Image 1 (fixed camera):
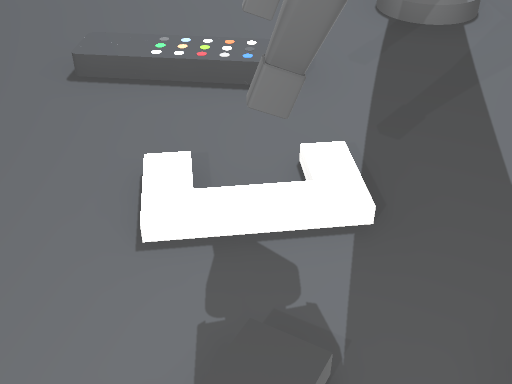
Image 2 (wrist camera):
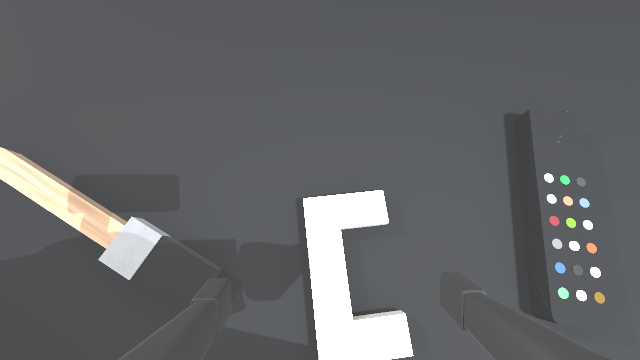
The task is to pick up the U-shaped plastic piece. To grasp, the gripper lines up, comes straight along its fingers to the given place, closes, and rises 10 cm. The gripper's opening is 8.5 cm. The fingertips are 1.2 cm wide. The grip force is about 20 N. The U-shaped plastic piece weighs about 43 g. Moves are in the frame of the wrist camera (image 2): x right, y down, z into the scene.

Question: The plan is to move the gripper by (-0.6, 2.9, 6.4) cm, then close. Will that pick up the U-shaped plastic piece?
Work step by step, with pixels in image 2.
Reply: Open fingertips: (256, 297) and (386, 293)
Their height above the table: 1.5 cm
Way in: clear.
Between the pads: nothing. They close 0.3 cm short of it.
Answer: No.

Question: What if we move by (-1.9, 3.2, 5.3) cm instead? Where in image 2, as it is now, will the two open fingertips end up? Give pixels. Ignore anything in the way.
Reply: (229, 309) and (369, 304)

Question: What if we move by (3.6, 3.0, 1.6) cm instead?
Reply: (321, 345) and (500, 339)
